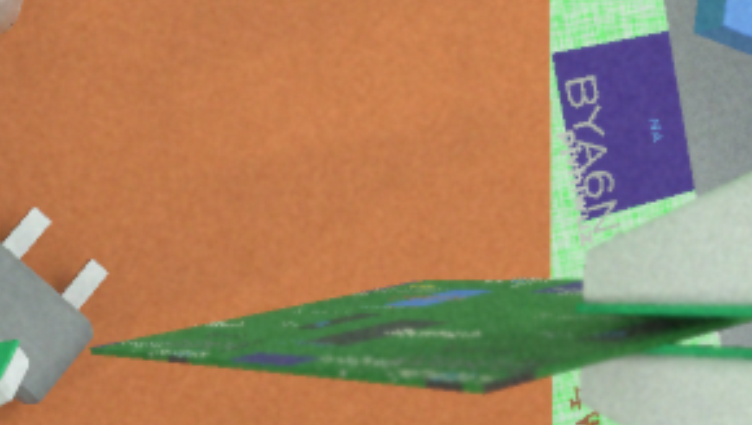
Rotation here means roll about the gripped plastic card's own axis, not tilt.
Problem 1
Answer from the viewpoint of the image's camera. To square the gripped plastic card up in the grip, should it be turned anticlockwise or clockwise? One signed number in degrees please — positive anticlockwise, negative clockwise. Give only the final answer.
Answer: -12
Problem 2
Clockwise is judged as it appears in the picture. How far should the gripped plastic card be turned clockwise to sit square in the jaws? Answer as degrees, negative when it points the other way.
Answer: 12
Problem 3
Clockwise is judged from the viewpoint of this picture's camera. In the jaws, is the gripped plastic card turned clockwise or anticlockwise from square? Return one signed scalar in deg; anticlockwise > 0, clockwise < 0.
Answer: 12
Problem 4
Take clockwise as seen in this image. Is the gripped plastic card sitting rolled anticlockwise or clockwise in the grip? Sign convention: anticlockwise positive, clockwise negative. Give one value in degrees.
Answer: 12
